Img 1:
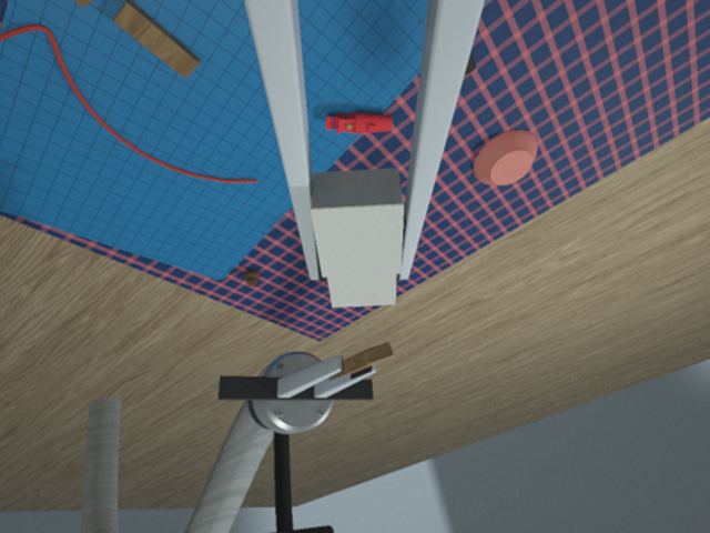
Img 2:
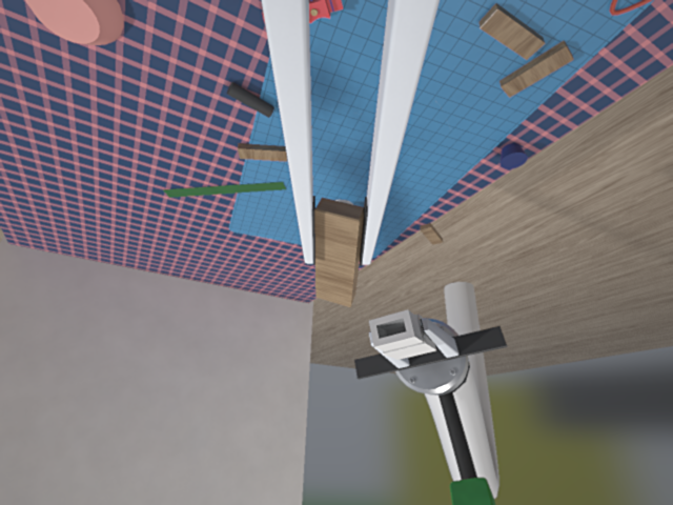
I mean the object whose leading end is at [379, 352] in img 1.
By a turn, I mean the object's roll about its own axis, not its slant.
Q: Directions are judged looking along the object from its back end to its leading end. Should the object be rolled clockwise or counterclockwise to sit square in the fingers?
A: counterclockwise
